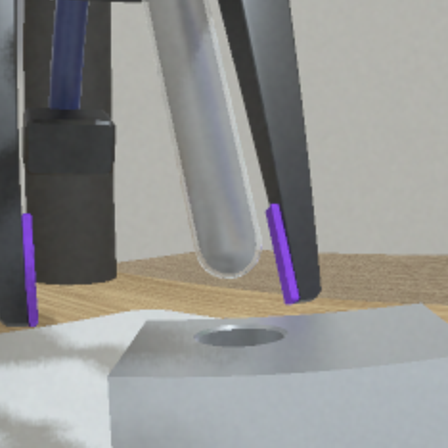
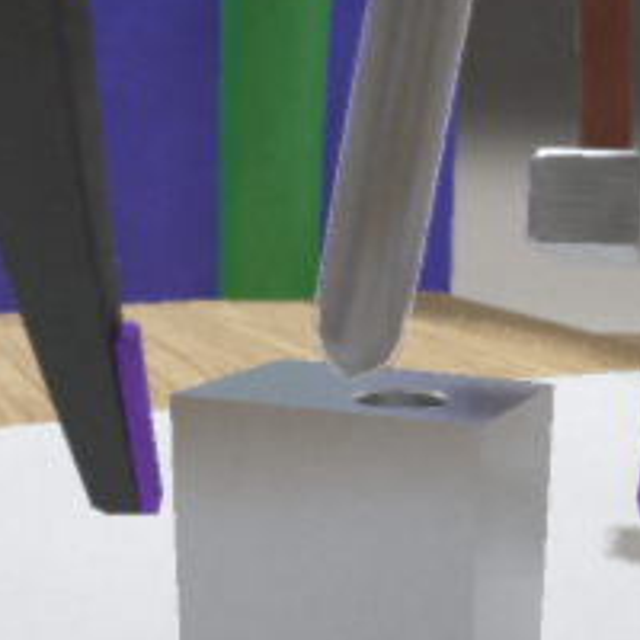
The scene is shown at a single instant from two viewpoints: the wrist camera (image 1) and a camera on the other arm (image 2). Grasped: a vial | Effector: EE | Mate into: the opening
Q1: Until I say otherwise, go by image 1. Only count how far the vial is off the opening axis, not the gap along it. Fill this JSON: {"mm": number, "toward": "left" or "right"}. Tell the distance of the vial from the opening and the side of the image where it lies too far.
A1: {"mm": 1, "toward": "left"}
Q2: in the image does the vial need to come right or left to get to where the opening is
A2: right
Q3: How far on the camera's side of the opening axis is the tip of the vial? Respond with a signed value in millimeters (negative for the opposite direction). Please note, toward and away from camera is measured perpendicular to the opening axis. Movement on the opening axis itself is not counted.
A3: -20
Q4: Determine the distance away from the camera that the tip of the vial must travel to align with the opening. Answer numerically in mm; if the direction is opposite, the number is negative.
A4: -20
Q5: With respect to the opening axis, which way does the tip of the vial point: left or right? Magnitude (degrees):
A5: Right, 10 deg
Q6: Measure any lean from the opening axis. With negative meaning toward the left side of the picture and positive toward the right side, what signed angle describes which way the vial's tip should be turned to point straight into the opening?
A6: -10°
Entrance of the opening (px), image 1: (240, 334)
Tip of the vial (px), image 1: (235, 276)
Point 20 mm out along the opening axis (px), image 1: (236, 213)
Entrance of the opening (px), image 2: (401, 397)
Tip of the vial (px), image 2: (351, 376)
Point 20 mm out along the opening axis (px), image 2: (403, 262)
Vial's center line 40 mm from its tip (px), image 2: (405, 73)
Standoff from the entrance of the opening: 7 mm
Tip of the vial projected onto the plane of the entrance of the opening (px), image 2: (350, 424)
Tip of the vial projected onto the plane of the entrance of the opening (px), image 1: (236, 310)
